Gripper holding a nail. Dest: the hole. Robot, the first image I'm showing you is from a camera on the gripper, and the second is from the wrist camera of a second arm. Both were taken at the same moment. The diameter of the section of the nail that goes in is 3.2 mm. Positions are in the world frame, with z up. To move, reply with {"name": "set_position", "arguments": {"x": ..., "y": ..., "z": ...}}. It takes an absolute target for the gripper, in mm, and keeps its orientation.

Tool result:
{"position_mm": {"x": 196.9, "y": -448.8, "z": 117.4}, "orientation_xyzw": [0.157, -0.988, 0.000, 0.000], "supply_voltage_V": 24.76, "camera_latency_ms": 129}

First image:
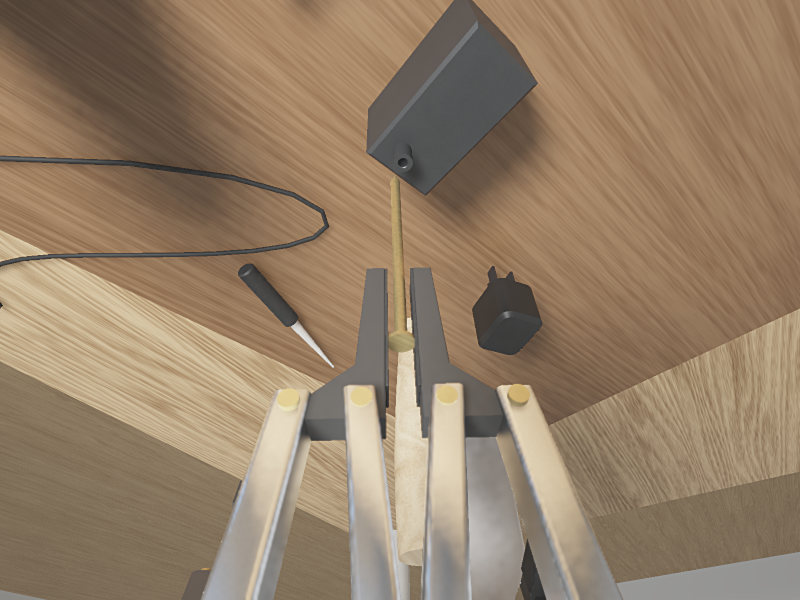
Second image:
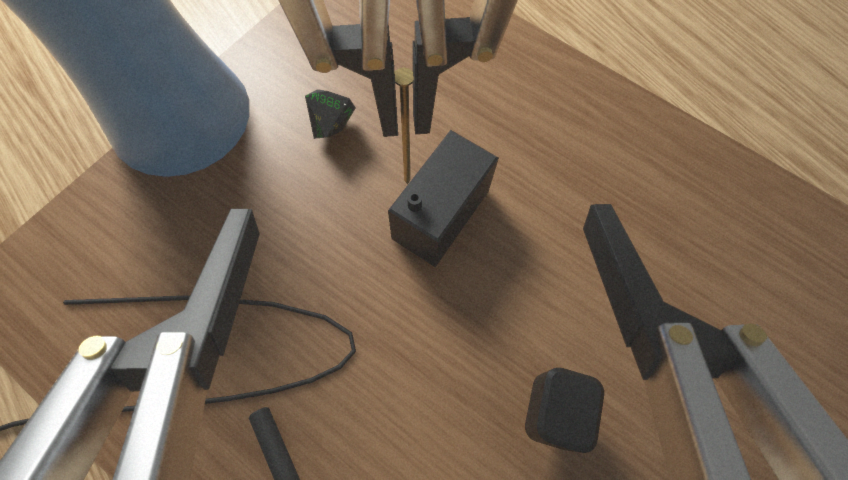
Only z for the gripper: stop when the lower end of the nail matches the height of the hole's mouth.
{"name": "set_position", "arguments": {"x": 196.9, "y": -448.8, "z": 105.3}}

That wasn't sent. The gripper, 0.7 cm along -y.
{"name": "set_position", "arguments": {"x": 196.9, "y": -455.8, "z": 117.4}}
